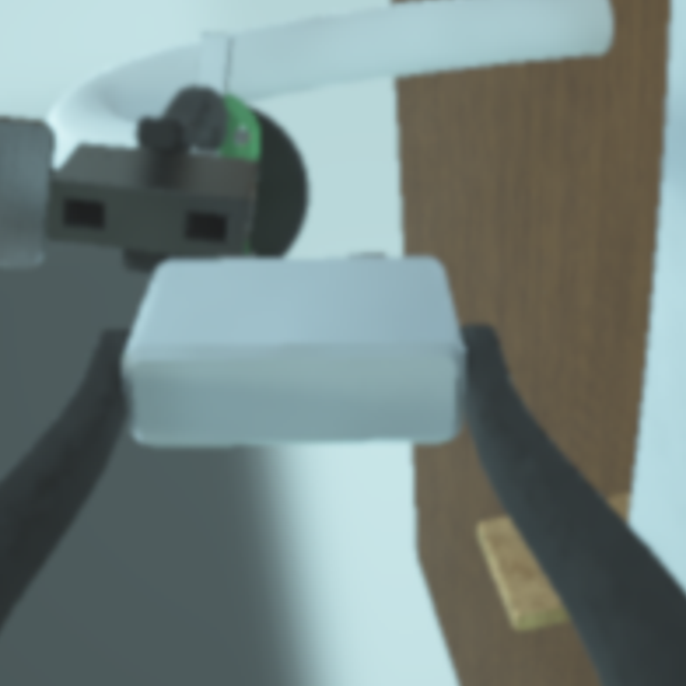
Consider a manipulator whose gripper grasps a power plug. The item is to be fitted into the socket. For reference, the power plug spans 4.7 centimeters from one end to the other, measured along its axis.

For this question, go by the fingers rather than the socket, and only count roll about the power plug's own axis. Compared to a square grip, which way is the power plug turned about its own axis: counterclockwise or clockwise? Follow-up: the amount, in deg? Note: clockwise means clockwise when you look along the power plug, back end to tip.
0°

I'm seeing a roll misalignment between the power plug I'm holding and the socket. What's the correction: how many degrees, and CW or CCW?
8° CW

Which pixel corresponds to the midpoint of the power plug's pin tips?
(302, 263)

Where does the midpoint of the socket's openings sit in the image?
(145, 220)

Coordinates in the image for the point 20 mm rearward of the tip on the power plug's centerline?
(299, 313)

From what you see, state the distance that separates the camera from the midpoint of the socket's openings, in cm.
19.0 cm

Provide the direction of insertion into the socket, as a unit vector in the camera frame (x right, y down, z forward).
[-0.03, -0.42, 0.91]

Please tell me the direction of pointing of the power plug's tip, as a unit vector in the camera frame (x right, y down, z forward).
[-0.03, -0.42, 0.91]

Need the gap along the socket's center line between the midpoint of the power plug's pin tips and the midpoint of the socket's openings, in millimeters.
7.4

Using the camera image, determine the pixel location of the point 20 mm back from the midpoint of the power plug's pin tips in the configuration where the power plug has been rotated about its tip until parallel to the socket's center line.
(299, 313)

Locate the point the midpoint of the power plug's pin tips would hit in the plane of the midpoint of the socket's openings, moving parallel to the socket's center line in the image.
(303, 247)
